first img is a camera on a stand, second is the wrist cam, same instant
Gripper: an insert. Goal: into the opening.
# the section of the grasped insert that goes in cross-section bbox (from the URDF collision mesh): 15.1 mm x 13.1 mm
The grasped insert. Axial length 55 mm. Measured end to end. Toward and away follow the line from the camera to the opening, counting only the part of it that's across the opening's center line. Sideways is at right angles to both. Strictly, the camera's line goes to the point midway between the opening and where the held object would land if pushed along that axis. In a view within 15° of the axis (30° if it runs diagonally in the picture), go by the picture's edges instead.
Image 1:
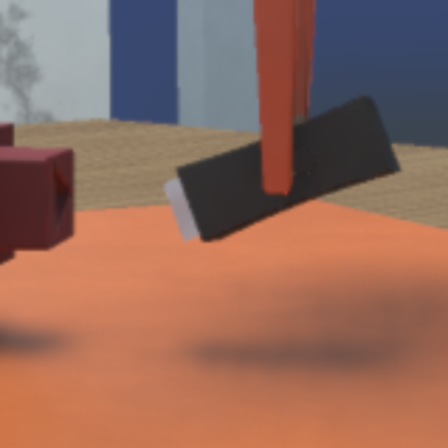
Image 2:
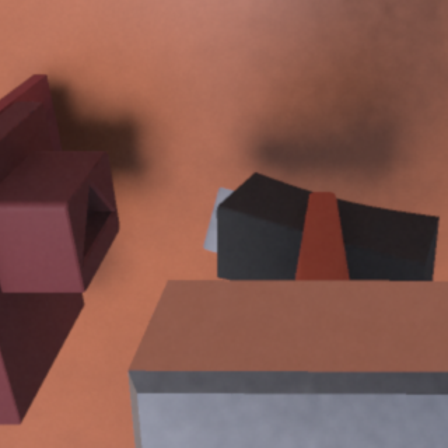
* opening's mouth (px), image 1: [60, 198]
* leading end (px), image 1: [177, 212]
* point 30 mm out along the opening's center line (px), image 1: [175, 200]
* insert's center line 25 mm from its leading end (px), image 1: [268, 177]
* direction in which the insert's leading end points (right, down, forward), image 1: [-0.90, 0.39, 0.22]
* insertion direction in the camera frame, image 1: [-0.97, 0.02, 0.26]
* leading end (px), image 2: [219, 216]
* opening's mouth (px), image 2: [96, 218]
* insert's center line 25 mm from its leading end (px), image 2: [306, 241]
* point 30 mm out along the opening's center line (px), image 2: [213, 218]
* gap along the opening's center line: 31 mm
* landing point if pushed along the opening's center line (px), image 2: [102, 216]
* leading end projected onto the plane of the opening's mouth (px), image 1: [59, 209]

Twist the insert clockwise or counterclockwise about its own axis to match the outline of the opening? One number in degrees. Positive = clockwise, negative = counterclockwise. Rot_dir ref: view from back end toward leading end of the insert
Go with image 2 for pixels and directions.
-7

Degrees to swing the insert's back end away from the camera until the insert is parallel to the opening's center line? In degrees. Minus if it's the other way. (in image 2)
17

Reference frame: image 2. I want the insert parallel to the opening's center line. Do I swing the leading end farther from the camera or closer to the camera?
closer

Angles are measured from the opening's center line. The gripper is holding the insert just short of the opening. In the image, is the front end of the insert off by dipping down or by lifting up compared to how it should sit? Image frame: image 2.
up

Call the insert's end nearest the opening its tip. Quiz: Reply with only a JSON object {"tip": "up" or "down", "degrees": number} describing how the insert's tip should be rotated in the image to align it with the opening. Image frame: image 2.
{"tip": "down", "degrees": 13}

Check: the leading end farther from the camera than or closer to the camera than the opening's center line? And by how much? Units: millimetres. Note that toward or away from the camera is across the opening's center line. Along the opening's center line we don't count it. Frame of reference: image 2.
3 mm farther

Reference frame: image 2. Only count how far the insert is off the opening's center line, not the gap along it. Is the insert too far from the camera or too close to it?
Too far from the camera, by 3 mm.
